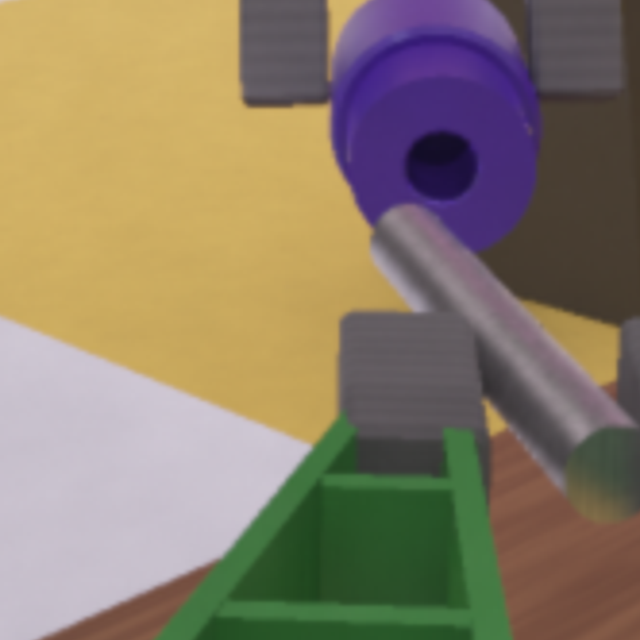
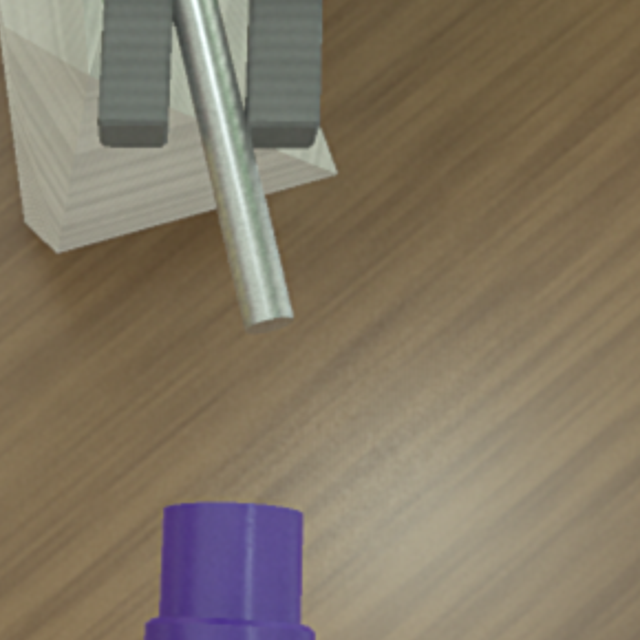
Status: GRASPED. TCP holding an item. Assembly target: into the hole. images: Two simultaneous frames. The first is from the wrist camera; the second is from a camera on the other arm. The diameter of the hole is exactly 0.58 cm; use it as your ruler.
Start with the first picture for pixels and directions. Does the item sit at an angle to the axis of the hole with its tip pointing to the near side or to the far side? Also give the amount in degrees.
3 degrees to the near side

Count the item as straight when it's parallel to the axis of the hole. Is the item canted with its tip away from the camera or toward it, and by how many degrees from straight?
Tip toward the camera, 3°

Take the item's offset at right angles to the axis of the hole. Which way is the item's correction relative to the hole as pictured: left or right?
Right

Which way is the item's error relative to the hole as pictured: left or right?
Left

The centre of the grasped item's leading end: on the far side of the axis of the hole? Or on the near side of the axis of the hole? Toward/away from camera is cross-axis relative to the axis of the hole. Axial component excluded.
Near side

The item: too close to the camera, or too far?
Too close
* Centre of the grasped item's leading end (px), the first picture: (407, 242)
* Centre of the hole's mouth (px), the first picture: (441, 167)
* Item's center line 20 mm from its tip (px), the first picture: (494, 339)
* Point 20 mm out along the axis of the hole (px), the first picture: (454, 242)
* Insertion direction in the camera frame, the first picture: [0.05, -0.15, 0.99]
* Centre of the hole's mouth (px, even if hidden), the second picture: (232, 512)
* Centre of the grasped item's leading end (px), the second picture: (269, 325)
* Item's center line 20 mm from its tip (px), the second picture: (230, 160)
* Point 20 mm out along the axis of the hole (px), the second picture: (238, 334)
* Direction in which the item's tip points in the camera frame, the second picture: [0.18, 0.96, -0.19]
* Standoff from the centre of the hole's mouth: 21.0 mm
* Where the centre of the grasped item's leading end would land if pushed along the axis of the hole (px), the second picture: (264, 513)
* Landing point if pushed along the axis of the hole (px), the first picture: (399, 163)

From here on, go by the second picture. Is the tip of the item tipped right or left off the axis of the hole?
Right

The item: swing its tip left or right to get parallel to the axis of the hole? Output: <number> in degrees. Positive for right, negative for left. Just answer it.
-14
